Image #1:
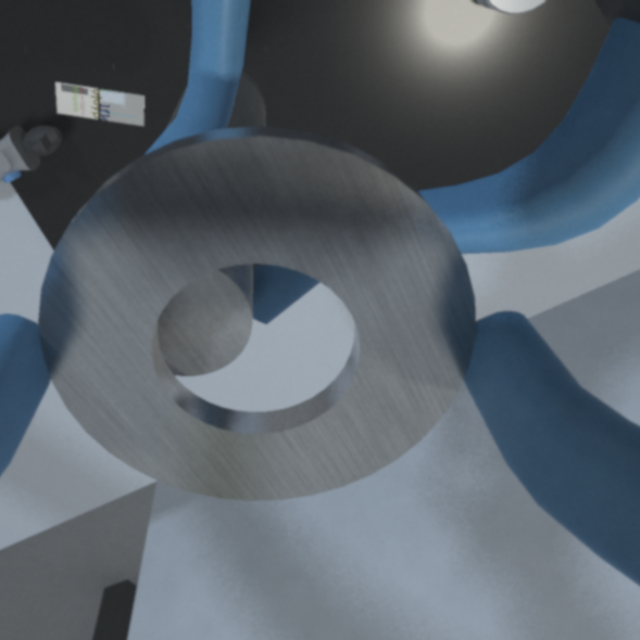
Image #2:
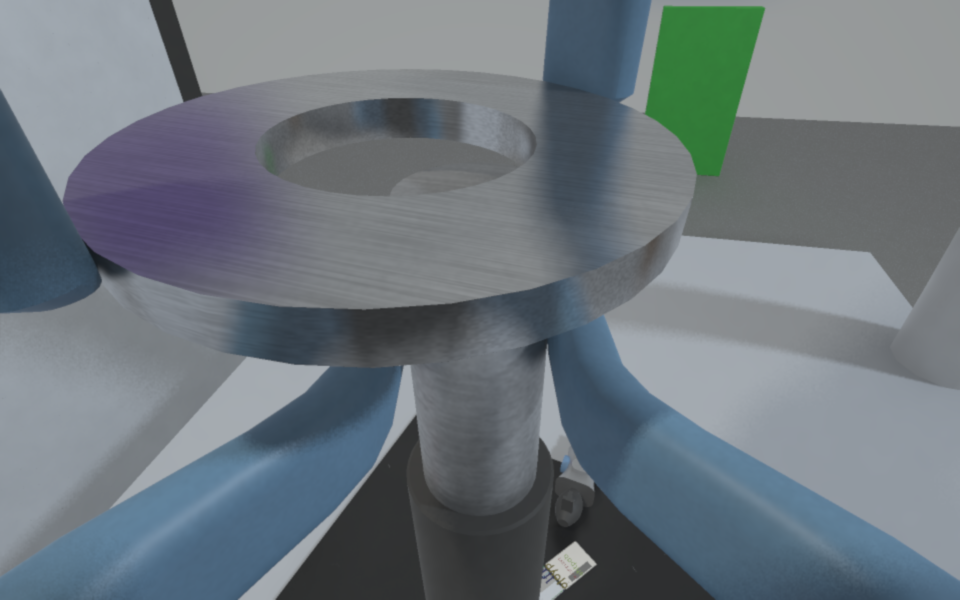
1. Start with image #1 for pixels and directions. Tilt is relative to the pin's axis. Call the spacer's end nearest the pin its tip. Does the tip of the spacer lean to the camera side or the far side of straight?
It leans to the far side, by 3°.
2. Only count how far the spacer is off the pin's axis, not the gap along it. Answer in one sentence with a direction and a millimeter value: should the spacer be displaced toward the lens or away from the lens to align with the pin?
It should be displaced 2.2 mm away from the lens.
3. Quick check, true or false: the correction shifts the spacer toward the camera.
False
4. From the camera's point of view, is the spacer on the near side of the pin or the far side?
The near side.
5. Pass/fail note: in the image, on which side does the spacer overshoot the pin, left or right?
Right
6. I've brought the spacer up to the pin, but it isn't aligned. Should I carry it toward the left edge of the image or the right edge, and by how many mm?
The left edge, 11.9 mm
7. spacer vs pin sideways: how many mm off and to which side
11.9 mm, right
